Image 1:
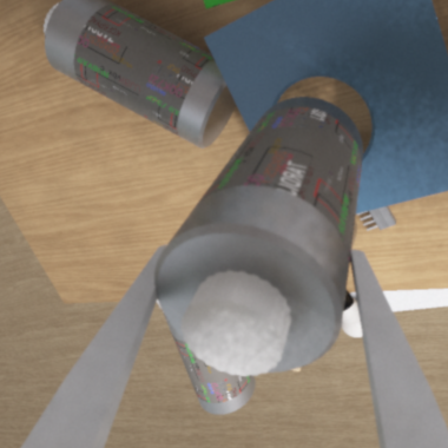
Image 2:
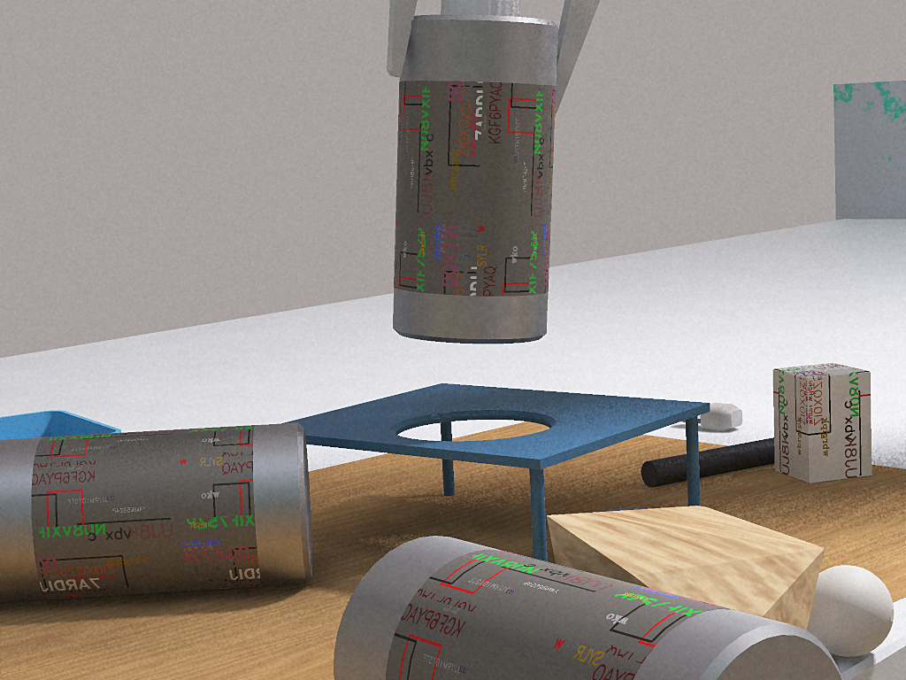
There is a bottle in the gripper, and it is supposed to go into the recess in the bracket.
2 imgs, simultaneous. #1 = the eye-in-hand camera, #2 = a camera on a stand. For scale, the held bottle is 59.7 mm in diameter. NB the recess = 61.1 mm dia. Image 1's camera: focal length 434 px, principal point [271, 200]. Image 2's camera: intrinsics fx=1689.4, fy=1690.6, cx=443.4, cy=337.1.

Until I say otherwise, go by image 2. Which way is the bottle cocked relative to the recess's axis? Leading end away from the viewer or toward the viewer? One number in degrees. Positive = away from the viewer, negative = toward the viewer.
-1
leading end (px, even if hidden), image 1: [306, 150]
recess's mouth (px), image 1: [320, 128]
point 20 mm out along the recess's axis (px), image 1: [312, 140]
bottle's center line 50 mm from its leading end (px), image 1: [288, 196]
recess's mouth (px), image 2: [473, 424]
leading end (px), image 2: [469, 334]
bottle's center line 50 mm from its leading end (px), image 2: [473, 205]
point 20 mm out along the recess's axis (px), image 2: [471, 374]
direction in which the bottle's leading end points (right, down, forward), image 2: [-0.03, 0.99, 0.12]
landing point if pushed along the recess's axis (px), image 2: [473, 424]
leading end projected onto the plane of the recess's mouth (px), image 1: [320, 128]
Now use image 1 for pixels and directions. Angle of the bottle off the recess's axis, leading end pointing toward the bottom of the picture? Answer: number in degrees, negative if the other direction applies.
-1
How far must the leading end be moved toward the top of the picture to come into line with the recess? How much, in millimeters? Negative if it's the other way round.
0.0
